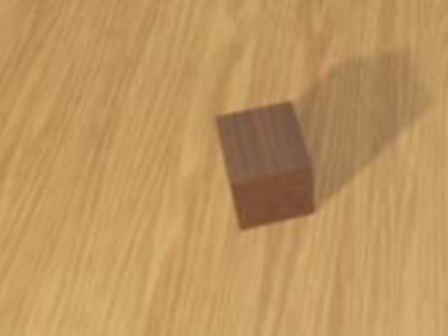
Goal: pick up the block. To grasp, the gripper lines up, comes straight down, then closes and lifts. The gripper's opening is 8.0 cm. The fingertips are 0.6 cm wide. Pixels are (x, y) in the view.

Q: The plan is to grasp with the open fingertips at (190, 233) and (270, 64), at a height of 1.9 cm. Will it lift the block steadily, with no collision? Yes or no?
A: No
